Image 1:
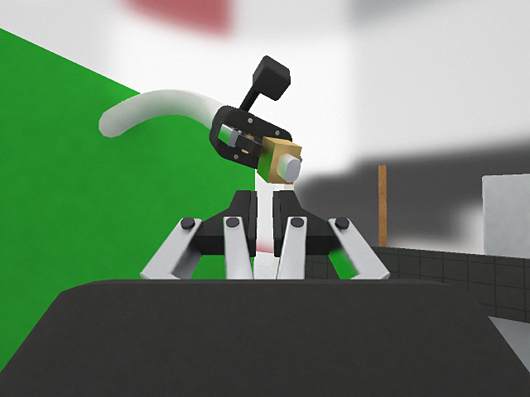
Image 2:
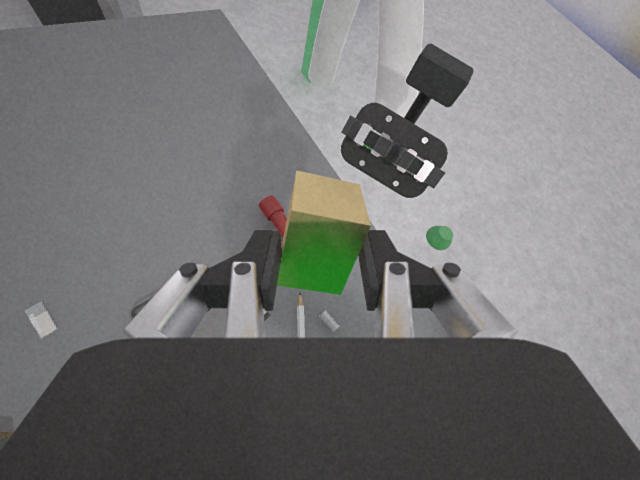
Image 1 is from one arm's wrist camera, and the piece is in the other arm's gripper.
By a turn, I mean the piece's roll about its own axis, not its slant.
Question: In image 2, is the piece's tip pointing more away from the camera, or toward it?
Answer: away

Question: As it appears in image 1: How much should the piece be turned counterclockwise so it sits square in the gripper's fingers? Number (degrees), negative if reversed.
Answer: -13
